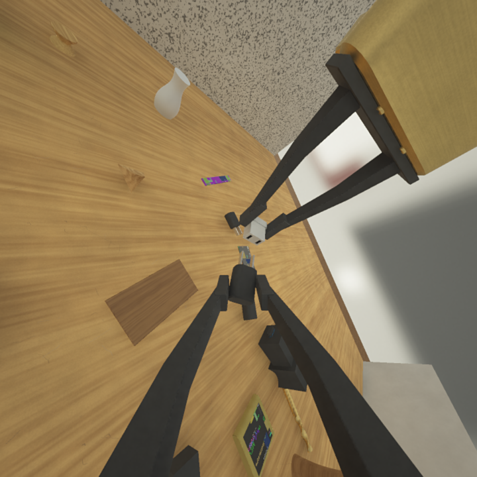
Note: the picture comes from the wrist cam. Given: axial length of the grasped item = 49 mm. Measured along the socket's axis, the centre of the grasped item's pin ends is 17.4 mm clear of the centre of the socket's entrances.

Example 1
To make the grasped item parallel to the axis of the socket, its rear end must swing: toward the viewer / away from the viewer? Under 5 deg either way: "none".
none
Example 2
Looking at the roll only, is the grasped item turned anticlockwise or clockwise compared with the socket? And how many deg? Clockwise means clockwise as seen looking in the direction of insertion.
Can't tell exactly from this view: probably between 9 deg anticlockwise and 40 deg anticlockwise. I'd look again from closer, or from another side.
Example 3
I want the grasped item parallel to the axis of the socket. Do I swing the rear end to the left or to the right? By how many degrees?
Right, 2 deg
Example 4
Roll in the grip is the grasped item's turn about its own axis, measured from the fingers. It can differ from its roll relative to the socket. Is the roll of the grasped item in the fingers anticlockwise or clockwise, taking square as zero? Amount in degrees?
Can't tell exactly from this view: probably between 48 deg clockwise and 16 deg clockwise. I'd look again from closer, or from another side.
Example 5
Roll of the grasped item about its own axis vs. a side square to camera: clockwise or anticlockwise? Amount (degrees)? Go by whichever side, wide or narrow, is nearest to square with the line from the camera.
Unclear from this view: probably between 33 deg clockwise and 2 deg clockwise. I'd look again from closer, or from another side.
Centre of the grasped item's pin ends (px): [247, 253]
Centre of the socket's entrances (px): [253, 239]
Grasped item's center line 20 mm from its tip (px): [244, 271]
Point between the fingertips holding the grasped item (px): [242, 281]
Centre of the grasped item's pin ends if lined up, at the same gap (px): [252, 253]
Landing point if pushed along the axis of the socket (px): [248, 240]
